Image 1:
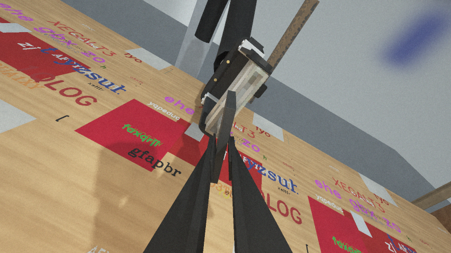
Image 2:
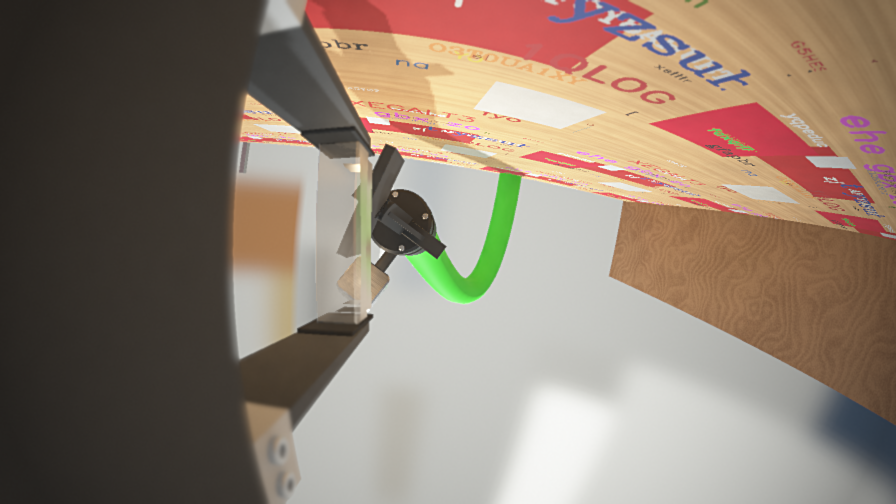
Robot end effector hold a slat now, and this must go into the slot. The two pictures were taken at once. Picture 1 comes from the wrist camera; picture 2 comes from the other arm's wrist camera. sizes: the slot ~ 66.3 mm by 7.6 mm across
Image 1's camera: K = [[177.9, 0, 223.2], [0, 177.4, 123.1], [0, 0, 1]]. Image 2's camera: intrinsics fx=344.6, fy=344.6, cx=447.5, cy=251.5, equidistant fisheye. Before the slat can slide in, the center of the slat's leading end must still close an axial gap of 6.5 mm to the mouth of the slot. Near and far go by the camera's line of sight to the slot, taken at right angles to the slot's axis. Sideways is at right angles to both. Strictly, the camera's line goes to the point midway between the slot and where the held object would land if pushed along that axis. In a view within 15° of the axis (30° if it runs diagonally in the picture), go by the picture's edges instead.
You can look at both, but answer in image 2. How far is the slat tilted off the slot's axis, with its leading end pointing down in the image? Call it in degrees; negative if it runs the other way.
3.5

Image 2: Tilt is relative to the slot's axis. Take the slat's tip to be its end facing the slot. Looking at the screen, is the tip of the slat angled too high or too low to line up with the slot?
Too low

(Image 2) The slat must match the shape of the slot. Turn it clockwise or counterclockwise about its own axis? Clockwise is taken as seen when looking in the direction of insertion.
Clockwise

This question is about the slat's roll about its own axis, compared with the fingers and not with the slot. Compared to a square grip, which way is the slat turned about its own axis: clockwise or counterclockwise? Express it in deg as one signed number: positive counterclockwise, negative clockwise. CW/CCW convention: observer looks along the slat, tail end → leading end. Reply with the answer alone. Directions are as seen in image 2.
-11.7
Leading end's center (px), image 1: (223, 125)
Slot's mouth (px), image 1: (234, 105)
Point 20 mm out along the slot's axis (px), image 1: (235, 113)
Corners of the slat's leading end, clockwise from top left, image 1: (228, 90), (235, 91), (220, 155), (214, 153)
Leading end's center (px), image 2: (365, 200)
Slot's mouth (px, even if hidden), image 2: (357, 235)
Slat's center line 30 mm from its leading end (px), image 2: (376, 204)
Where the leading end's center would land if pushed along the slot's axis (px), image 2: (362, 198)
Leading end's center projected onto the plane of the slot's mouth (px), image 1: (224, 122)

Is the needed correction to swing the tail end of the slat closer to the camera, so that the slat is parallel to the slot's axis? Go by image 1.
Yes

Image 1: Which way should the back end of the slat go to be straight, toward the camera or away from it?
Toward the camera, by 3.0°.
